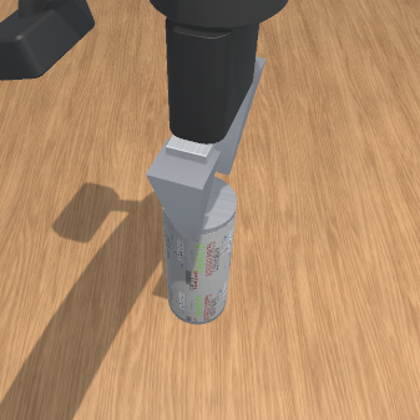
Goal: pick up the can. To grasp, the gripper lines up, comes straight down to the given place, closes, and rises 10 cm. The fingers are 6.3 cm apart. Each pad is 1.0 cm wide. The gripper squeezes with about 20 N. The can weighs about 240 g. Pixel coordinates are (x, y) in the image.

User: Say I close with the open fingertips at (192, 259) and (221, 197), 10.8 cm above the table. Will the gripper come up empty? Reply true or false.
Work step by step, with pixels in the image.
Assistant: Way in: clear.
The fingers overlap it by 2.6 cm from their tips.
Width at the pads: 5.2 cm
Once gripped, the pads press on it head-on.
Weight: about 240 g
Center of mass: (198, 255), 0.7 cm horizontally from the middle of where it's gripped
The pads can hold that.
Answer: false
